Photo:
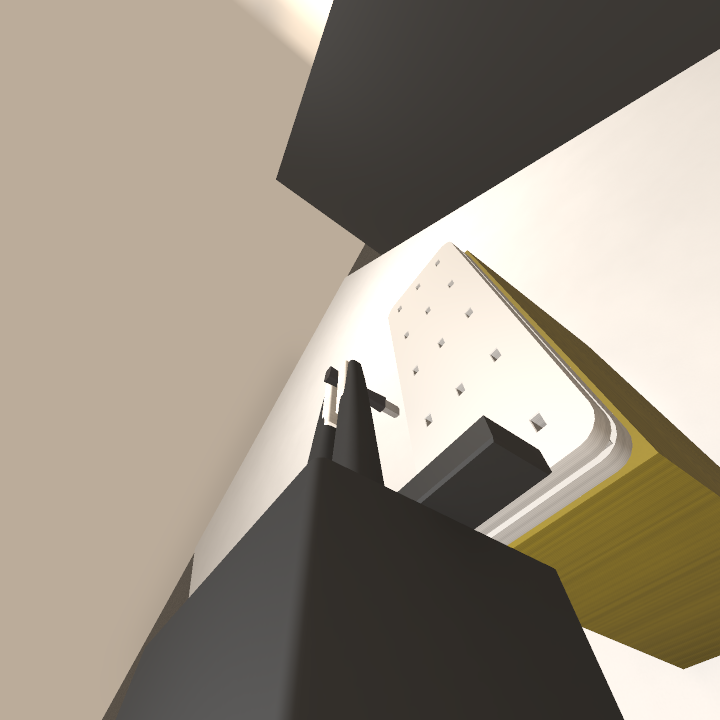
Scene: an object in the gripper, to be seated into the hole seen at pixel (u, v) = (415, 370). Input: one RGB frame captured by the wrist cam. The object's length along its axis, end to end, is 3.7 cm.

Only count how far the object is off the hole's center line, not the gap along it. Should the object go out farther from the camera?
Yes
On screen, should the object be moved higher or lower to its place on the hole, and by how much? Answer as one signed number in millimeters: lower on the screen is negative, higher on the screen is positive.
+20.8 mm
